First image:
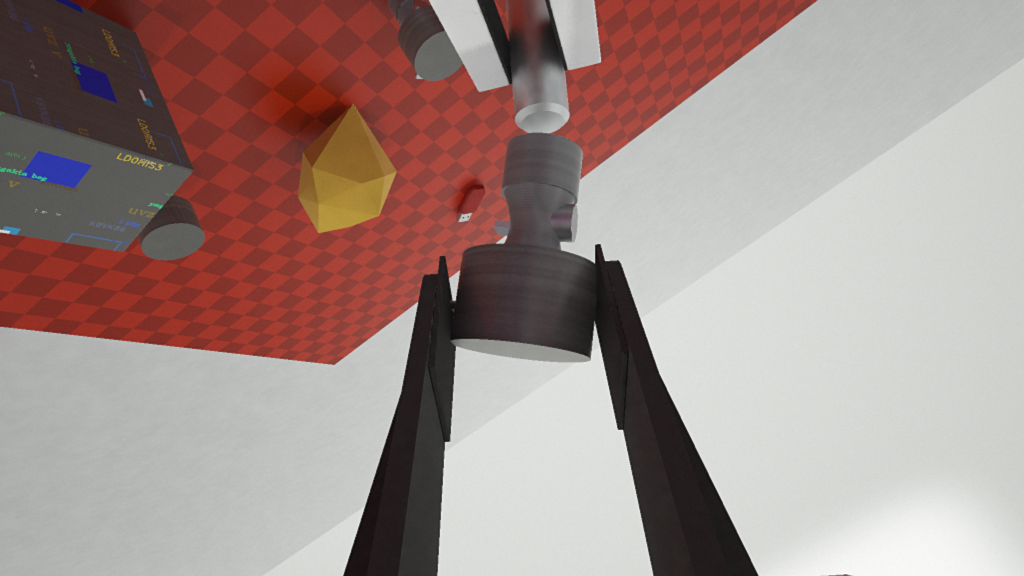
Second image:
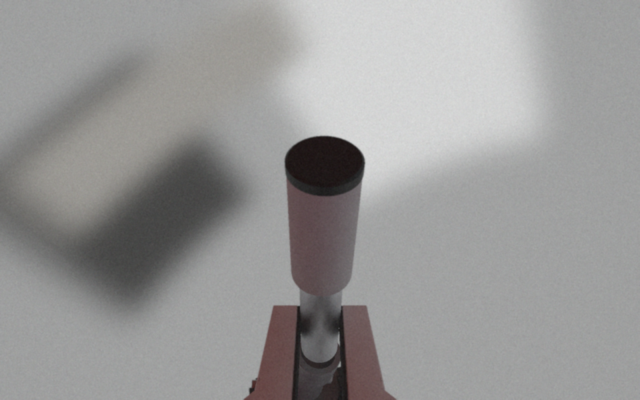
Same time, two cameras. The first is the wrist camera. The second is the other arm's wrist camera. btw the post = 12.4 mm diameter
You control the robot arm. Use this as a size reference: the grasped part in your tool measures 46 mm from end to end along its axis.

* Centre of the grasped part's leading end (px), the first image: [544, 150]
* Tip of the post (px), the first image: [542, 123]
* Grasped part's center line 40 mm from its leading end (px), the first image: [523, 324]
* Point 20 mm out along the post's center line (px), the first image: [549, 205]
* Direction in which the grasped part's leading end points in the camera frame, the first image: [0.12, -0.97, 0.20]
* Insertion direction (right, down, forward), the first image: [-0.07, -0.96, 0.26]
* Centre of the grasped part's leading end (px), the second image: [318, 351]
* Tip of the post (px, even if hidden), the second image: [319, 346]
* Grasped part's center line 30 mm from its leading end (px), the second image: [302, 384]
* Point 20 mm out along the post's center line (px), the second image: [318, 372]
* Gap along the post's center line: 5.9 mm
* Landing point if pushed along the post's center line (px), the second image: [318, 343]
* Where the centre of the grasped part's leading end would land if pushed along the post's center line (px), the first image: [542, 126]
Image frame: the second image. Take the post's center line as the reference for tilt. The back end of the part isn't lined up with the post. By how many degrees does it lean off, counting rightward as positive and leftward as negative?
-11.6°
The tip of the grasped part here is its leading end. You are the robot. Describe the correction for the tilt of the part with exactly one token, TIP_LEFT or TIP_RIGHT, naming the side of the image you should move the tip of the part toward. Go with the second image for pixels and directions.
TIP_LEFT
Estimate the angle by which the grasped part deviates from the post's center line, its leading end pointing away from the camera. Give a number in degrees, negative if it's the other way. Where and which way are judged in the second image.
-0.3
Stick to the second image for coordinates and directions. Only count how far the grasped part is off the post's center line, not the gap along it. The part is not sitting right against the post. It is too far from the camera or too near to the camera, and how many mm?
Too far from the camera, by 1.4 mm.
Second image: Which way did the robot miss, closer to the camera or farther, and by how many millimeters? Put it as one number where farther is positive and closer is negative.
+1.4 mm
